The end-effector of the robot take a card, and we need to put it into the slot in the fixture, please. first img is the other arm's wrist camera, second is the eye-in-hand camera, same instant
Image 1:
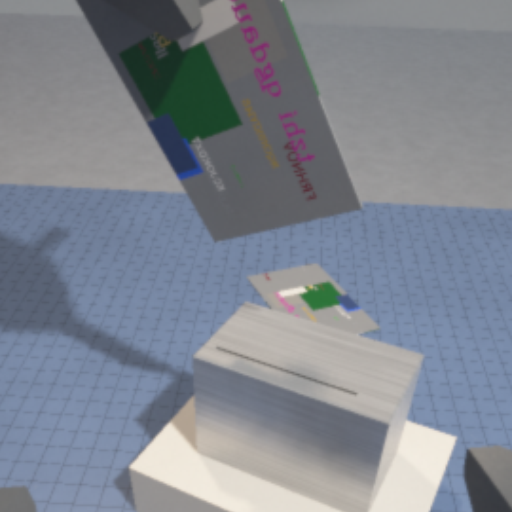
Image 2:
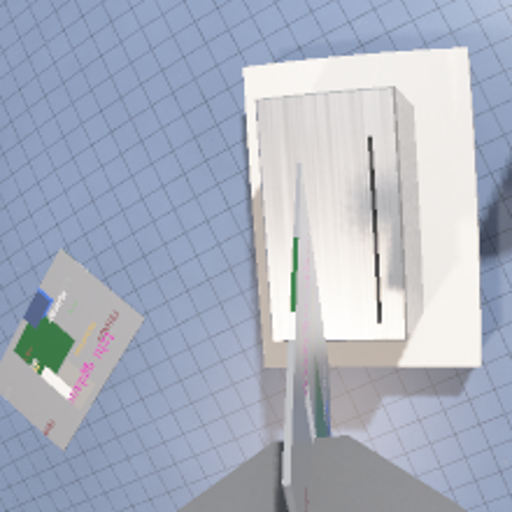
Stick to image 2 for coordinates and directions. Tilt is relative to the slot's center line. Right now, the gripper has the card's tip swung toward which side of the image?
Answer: Left
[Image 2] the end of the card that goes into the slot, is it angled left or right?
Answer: left
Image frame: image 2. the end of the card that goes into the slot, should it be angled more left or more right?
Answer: right
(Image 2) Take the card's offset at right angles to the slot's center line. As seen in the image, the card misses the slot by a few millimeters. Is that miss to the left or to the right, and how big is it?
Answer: To the left, 5.8 mm
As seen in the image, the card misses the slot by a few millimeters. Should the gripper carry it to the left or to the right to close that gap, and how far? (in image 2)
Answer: To the right, 5.8 mm
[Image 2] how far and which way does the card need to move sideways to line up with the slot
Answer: 5.8 mm right
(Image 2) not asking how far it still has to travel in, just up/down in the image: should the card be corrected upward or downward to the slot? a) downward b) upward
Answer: b
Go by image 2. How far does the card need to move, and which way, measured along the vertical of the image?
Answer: 6.9 mm toward the top
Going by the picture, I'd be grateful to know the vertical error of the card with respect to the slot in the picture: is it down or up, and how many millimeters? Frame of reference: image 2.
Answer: Down, 6.9 mm
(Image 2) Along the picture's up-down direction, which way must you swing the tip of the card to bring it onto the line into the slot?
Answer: Downward
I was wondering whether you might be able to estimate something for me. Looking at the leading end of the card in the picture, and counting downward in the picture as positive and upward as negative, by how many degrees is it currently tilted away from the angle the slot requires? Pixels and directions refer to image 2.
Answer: -24.7°
